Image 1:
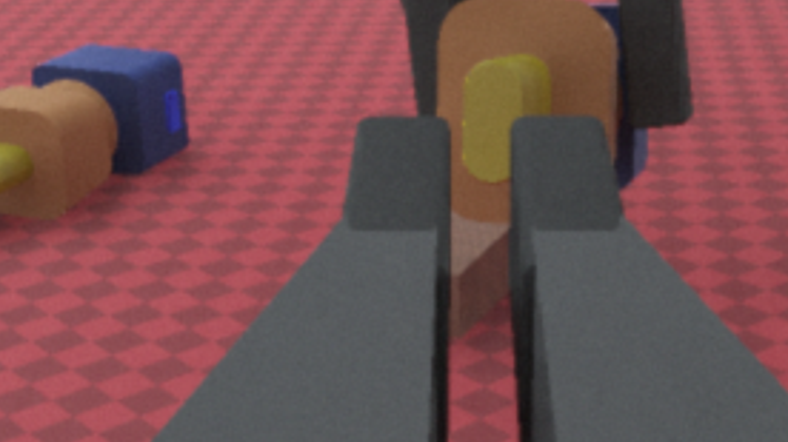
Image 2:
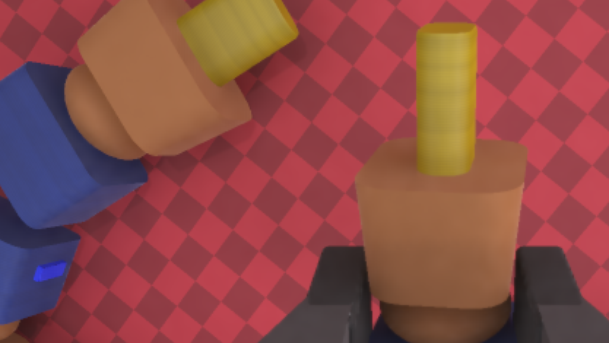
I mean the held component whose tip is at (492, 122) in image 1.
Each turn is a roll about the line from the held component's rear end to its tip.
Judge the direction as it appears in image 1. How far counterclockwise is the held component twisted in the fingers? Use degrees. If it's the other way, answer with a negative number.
-7.9
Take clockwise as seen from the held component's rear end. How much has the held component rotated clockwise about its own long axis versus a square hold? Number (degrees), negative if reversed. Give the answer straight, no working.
-7.9
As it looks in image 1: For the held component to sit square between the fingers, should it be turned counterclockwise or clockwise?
counterclockwise
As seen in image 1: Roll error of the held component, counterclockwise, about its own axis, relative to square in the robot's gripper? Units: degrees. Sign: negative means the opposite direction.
-7.9
